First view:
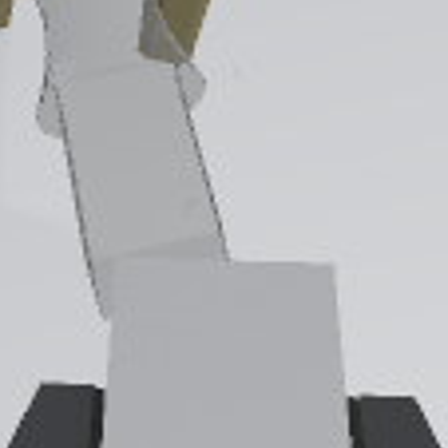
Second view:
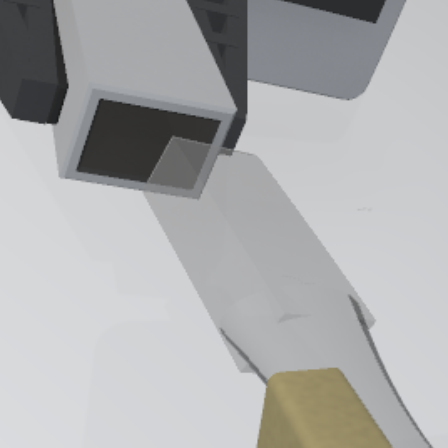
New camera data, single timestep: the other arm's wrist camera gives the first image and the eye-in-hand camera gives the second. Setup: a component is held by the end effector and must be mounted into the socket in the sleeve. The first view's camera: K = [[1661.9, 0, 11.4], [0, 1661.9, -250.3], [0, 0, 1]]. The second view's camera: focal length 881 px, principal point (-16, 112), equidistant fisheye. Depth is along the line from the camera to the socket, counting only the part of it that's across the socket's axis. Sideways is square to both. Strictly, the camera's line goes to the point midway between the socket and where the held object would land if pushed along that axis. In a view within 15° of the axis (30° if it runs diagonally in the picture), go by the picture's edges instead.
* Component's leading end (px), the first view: (161, 276)
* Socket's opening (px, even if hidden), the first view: (224, 316)
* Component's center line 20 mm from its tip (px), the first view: (121, 104)
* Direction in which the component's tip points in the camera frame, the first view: [0.09, 0.45, -0.89]
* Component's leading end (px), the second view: (199, 171)
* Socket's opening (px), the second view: (148, 146)
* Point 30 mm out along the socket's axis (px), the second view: (210, 381)
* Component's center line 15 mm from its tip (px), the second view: (266, 276)
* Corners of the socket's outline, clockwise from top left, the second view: (102, 102), (216, 123), (190, 186), (80, 168)
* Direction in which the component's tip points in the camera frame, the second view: [-0.20, -0.54, 0.81]
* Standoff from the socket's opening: 3 mm
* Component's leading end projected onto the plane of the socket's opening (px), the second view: (192, 150)
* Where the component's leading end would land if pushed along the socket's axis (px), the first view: (160, 310)
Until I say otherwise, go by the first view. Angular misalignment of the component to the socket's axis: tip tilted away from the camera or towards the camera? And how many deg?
1 deg away
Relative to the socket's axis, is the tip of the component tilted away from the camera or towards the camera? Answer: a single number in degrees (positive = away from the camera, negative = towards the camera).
1
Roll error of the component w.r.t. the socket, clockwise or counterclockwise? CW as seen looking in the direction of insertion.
Clockwise
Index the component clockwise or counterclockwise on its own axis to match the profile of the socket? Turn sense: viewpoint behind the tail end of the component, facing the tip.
Counterclockwise
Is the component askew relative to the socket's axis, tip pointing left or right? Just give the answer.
Right
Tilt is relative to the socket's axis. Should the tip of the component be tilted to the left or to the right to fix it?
The tip should be tilted to the left.
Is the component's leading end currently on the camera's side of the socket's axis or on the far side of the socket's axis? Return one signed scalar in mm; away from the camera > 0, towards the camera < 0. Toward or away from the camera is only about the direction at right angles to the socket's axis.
0
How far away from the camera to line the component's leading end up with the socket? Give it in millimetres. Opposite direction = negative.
0
